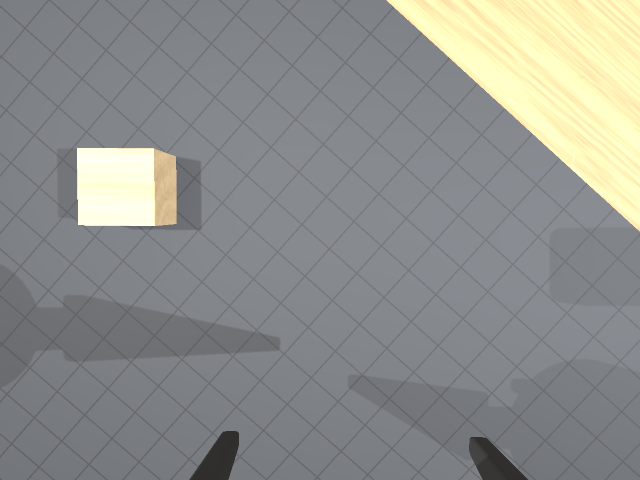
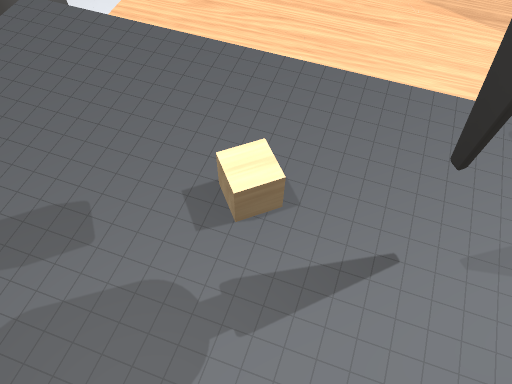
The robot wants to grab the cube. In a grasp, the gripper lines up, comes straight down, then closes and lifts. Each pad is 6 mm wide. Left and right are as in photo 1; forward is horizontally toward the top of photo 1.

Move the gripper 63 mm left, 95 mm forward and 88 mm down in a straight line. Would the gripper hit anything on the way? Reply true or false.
true
